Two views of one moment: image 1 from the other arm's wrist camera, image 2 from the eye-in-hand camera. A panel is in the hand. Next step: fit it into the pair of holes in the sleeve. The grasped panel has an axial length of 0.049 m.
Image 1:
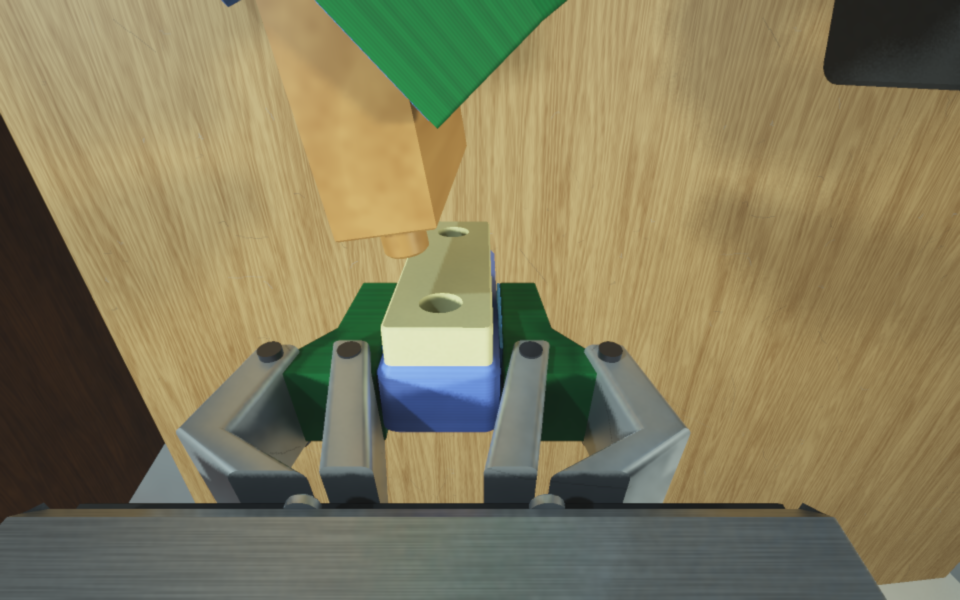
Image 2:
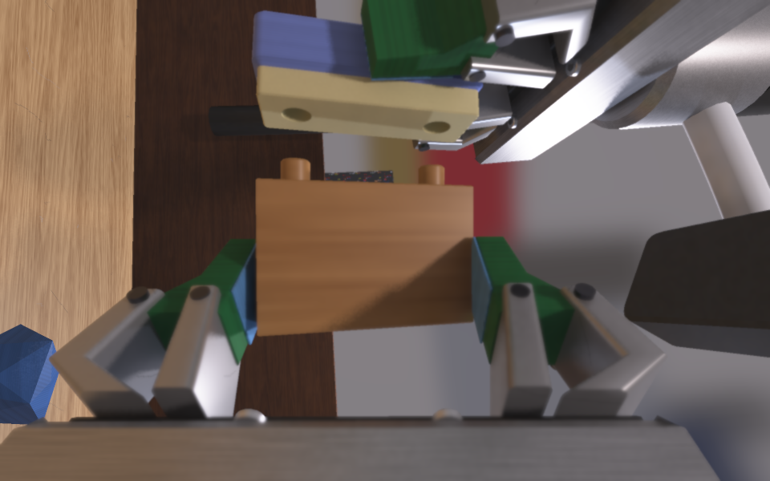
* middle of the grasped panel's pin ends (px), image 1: x=425, y=213
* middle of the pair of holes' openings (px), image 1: x=448, y=261
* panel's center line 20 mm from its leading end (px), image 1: x=403, y=118
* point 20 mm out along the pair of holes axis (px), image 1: x=445, y=173
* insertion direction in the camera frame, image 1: [0.00, 0.89, 0.46]
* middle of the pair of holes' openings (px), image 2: x=369, y=121
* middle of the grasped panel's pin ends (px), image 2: x=366, y=163
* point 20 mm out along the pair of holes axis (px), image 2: x=369, y=186
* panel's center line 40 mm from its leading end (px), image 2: x=367, y=294
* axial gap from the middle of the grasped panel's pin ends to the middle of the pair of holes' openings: 11.3 mm
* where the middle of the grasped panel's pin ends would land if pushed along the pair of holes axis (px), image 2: x=366, y=128
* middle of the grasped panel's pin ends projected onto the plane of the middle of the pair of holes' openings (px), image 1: x=427, y=261
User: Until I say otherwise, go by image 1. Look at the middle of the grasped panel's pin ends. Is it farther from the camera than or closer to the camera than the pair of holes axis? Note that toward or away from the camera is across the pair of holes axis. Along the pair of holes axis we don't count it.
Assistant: farther
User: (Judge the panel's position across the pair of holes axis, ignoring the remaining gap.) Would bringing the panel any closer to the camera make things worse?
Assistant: No
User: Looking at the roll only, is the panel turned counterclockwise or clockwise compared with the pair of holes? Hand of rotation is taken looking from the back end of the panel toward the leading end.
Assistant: clockwise
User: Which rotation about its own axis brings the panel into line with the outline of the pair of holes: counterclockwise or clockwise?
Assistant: counterclockwise
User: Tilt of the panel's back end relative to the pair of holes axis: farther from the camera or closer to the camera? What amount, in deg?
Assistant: closer, 1 degree
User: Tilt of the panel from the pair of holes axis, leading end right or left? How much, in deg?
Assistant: right, 9 degrees
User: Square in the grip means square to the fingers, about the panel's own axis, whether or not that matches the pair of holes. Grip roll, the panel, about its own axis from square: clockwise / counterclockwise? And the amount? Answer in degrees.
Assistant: clockwise, 15 degrees
